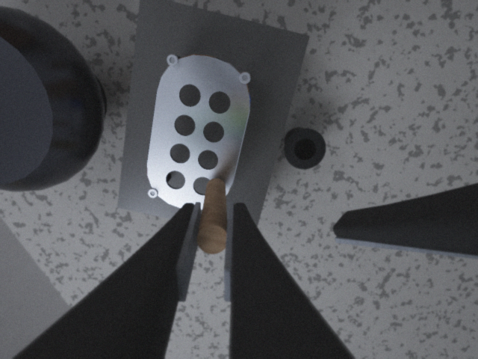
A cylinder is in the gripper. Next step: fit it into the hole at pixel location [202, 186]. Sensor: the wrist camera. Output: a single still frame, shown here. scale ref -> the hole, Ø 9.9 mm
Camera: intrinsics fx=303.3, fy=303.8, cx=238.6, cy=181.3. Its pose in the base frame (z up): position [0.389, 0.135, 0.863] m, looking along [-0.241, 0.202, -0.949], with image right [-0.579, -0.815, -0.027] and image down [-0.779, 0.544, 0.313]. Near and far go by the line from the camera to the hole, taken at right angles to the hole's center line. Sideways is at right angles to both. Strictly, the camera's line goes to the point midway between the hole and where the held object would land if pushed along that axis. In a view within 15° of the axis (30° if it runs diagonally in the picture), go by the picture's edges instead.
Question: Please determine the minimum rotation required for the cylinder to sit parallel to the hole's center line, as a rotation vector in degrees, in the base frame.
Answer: [-6, -1, 0]
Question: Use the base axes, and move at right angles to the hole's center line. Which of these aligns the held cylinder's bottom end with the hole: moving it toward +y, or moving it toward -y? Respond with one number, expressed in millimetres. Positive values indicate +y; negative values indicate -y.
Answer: 5.8
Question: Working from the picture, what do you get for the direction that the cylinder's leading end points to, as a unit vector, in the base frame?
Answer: [-0.01, 0.11, -0.99]
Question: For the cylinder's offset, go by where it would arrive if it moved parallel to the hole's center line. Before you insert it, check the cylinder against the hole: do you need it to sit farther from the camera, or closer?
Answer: Farther
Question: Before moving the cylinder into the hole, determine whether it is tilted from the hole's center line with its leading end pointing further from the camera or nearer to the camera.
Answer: Further
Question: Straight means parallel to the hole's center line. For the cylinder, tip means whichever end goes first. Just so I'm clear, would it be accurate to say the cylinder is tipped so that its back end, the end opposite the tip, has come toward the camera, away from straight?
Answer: Yes
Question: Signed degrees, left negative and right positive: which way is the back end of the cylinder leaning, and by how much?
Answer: +3°
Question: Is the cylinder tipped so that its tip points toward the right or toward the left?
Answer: Its tip points toward the left.
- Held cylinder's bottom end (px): (215, 187)
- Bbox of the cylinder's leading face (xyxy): [206, 178, 225, 196]
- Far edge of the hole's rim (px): (199, 194)
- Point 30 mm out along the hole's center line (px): (192, 210)
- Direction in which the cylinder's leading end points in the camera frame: [-0.06, -0.24, 0.97]
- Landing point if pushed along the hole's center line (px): (216, 185)
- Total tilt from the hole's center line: 6°
